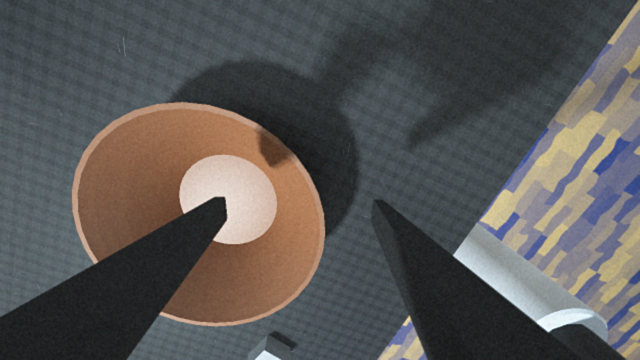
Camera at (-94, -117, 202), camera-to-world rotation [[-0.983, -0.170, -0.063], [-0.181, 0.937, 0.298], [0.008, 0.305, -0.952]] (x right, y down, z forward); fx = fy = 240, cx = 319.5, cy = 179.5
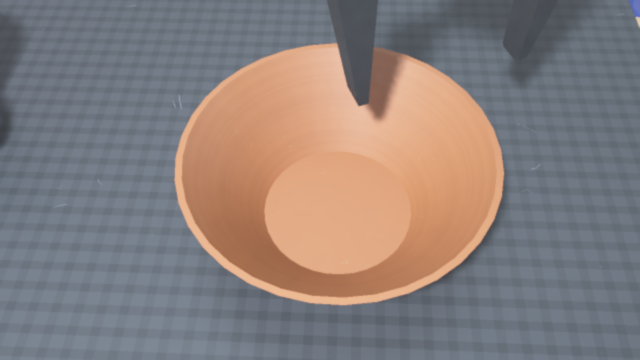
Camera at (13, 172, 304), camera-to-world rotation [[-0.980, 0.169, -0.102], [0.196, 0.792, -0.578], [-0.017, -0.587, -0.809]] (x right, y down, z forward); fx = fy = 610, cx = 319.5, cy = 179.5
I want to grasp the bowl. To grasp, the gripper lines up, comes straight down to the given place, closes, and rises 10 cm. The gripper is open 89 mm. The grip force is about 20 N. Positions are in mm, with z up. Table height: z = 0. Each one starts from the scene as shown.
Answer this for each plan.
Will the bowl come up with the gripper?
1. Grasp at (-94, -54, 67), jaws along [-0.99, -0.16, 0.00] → No.
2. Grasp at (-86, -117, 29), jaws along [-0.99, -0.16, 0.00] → No.
